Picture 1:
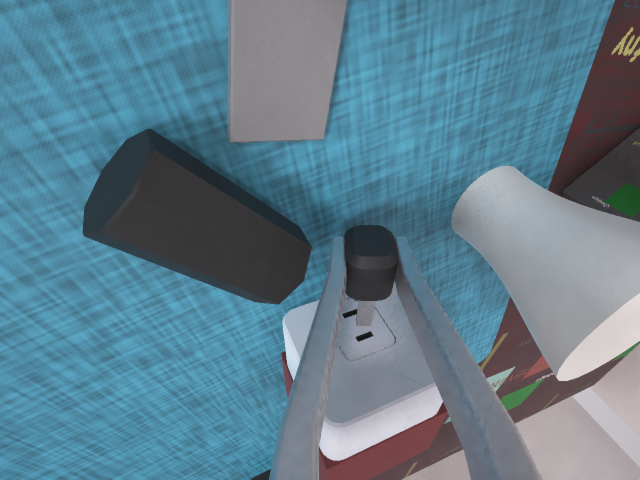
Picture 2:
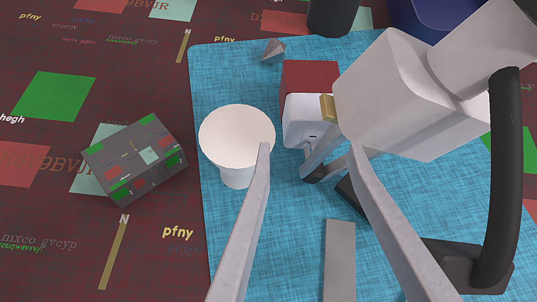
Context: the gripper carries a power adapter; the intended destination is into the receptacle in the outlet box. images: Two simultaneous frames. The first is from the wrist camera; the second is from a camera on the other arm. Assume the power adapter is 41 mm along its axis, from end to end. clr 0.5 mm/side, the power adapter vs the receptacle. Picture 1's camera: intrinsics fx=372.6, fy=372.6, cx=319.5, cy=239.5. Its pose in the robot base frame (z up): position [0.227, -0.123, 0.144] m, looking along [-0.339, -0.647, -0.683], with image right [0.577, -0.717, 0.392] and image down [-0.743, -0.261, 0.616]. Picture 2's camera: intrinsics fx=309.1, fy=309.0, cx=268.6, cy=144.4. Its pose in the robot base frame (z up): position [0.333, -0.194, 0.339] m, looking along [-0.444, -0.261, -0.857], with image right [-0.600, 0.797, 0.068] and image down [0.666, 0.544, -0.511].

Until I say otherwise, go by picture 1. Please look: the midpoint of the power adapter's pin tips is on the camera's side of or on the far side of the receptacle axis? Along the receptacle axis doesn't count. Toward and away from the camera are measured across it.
far side

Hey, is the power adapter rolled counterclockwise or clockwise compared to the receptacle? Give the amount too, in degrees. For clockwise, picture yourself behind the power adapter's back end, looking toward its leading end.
clockwise, 23°

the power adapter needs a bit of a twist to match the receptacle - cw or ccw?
ccw
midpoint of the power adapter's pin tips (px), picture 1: (362, 312)
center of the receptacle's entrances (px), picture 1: (357, 324)
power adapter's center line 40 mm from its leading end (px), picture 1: (370, 243)
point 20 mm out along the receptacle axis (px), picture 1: (360, 294)
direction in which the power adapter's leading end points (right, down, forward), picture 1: [0.00, 0.74, 0.67]
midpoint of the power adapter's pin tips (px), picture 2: (309, 144)
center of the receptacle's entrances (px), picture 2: (311, 139)
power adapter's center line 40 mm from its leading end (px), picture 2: (313, 179)
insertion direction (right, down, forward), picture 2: [-0.03, -0.86, 0.51]
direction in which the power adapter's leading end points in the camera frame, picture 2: [-0.03, -0.86, 0.51]
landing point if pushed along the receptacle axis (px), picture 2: (309, 140)
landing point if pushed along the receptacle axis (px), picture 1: (361, 319)

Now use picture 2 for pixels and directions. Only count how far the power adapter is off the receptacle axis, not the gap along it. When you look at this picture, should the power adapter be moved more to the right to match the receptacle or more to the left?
right

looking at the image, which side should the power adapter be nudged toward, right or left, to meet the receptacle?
right
